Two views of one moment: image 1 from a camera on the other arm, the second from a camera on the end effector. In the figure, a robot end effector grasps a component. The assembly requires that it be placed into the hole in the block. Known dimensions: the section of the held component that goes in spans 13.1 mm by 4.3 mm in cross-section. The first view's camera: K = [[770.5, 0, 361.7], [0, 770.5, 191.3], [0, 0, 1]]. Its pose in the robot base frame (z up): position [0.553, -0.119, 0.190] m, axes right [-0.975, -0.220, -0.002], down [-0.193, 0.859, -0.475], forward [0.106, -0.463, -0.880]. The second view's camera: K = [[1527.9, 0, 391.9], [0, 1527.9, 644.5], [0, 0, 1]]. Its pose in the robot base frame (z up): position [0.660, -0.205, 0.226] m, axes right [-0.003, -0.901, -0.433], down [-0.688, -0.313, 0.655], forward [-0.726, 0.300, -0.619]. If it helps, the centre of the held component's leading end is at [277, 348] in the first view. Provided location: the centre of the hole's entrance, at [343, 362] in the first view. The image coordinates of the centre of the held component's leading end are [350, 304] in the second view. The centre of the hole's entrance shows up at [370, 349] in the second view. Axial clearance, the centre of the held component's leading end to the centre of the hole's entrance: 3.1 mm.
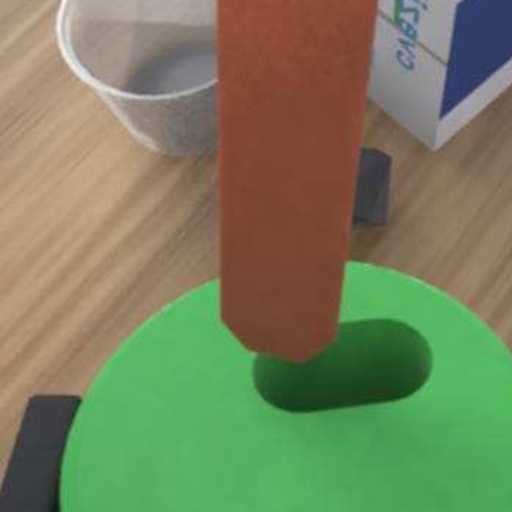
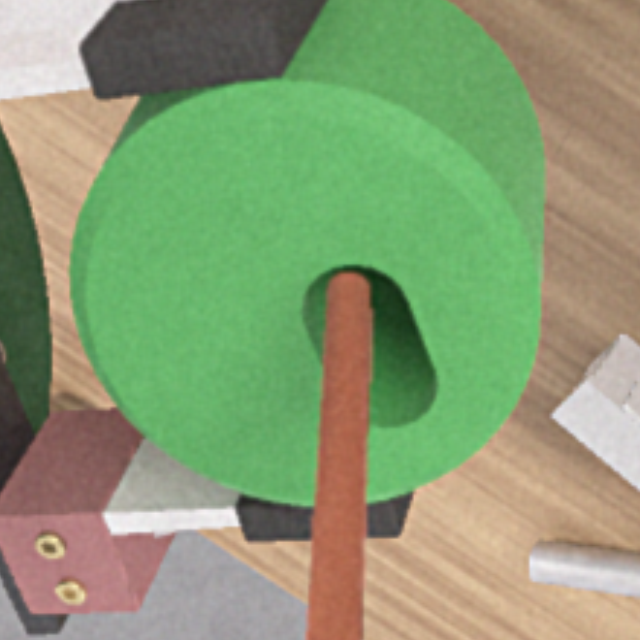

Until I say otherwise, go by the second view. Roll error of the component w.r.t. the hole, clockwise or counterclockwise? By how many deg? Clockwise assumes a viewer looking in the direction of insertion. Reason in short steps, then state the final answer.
Across its leading end, its midline runs from [338, 304] to [362, 305]
Matched to the hole, that would run from [339, 308] to [362, 301]
So it's rolled about 20° clockwise
Final answer: Clockwise, 20 degrees
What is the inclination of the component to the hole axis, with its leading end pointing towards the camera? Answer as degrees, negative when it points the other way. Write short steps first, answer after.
If it were straight, the component would be seen about 30° from end-on
It's seen about 35° from end-on
Its rear end leans 35 - 30 = 5° away from the camera, so its leading end points towards the camera
Final answer: 5
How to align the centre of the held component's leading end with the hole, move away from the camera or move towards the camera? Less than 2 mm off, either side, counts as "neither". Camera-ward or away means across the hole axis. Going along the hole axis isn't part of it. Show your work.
The second view: leading end at [350, 304], hole at [370, 349]
The first view: leading end at [277, 348], hole at [343, 362]
Let g be the gap along the axis, d the offset away from the second view's camera, and s the offset to the right in the second view
s ≈ -3.1 mm
In the second view it looks -4.1 mm out along the axis: 0.52 g + 0.85 d + 0.01 s = -4.1
In the first view it looks 1.9 mm out along the axis: 0.6 g - 0.35 d + 0.72 s = 1.9
Solving: g = 3.0 mm, d = -6.6 mm
Final answer: Away
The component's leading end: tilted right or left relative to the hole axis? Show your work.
Leading end at [350, 304]
30 mm back along its center line: [342, 496]
If it were straight, that would be at [313, 470]
The difference has a component of 33.2 px right
At about 11.04 px/mm, that's 33.2 / 11.04 = 3.0 mm
Its rear end leans asin(3.0 / 30) = 6° that way, so its leading end points left
Final answer: Left
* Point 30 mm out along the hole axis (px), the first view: [334, 155]
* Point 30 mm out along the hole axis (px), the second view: [338, 513]
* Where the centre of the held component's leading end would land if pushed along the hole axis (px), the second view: [353, 290]
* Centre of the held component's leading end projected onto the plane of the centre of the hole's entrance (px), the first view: [279, 365]
